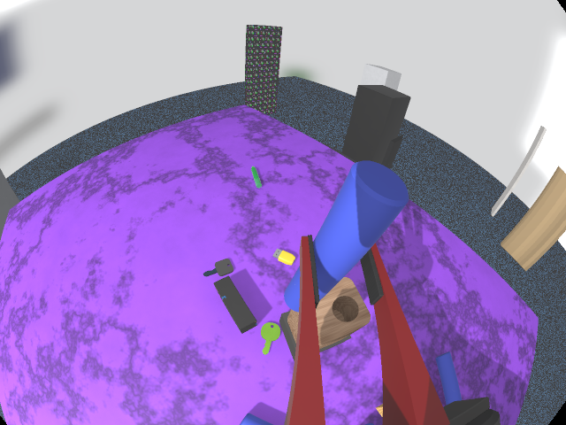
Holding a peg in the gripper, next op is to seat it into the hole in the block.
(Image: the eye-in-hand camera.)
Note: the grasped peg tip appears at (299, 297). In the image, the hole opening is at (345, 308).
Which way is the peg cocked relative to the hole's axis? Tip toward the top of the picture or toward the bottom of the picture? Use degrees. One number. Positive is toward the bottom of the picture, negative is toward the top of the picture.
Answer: -1

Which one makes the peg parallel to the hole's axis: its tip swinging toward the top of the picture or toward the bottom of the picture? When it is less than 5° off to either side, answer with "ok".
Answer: ok

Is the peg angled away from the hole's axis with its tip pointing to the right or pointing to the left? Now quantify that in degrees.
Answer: Left, 7°
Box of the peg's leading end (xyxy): [285, 284, 313, 311]
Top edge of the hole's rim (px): (343, 295)
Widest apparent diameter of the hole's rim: 27 px
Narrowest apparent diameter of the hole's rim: 25 px
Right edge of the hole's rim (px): (358, 307)
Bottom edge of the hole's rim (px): (347, 322)
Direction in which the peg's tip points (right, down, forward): [-0.19, 0.68, 0.71]
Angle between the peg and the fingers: 88°
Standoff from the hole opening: 25.5 mm
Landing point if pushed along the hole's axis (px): (294, 308)
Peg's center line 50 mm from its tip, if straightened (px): (314, 262)
